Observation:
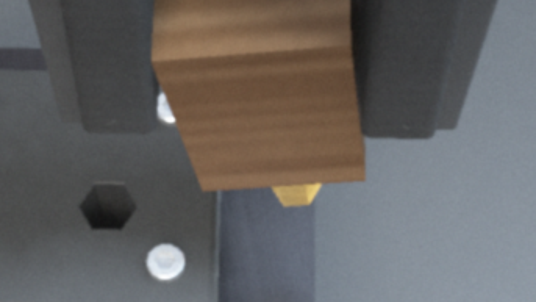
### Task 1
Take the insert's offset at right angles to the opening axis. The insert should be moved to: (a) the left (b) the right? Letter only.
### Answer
a
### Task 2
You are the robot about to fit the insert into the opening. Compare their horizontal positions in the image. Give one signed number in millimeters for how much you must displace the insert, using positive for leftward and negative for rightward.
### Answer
+22 mm
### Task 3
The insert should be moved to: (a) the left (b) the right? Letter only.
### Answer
a
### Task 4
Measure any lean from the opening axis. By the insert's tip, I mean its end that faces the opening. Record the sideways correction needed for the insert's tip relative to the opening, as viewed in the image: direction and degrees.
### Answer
Left, 9°
